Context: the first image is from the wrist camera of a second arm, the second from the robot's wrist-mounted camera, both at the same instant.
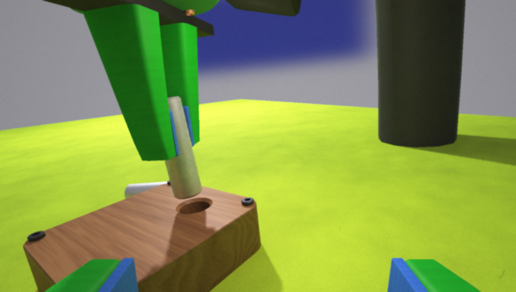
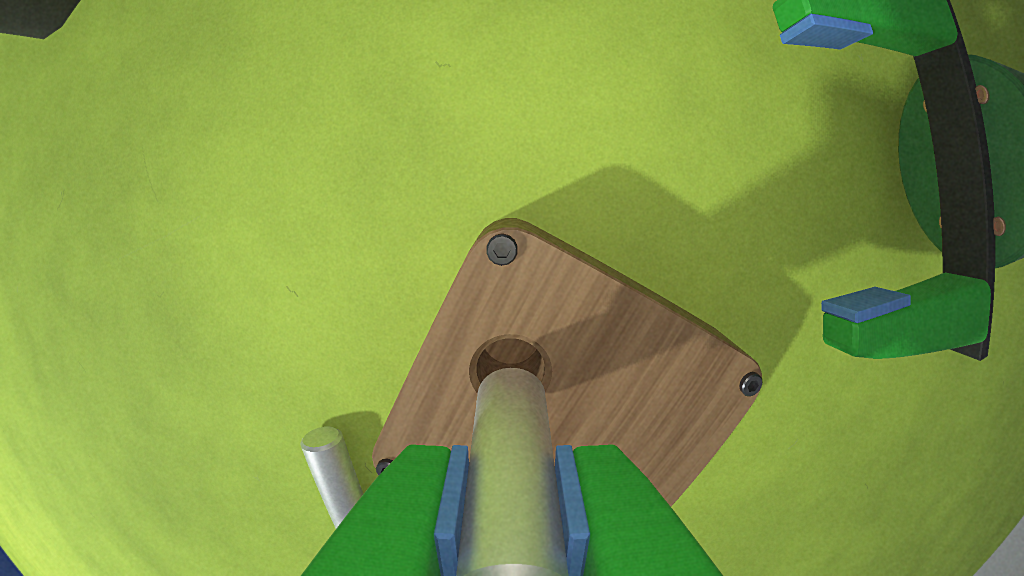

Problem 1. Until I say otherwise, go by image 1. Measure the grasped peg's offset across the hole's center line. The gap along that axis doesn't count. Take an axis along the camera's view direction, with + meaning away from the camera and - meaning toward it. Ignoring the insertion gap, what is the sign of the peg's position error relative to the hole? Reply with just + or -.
+
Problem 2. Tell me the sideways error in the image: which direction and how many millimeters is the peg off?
Left, 1.7 mm
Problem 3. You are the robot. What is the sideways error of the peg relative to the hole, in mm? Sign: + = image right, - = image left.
-1.7 mm
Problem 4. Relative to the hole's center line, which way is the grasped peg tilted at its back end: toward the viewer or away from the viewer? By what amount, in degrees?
Away, 2 degrees
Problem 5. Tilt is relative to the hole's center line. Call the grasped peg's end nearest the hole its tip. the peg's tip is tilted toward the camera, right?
yes
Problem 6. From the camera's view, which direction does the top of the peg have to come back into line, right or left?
Right
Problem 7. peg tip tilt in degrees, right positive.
4
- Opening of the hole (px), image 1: (194, 205)
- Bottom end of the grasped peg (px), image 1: (188, 193)
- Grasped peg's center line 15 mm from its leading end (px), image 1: (181, 164)
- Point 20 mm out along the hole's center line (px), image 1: (187, 165)
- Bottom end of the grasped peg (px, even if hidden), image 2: (511, 394)
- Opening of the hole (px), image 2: (510, 373)
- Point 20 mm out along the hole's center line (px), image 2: (510, 424)
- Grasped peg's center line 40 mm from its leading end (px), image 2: (512, 563)
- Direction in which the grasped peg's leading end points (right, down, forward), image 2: [0.00, -0.32, 0.95]
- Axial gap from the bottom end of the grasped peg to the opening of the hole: 6.0 mm
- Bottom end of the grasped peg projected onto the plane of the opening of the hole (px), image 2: (511, 380)
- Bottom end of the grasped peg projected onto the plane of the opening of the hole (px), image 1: (190, 205)
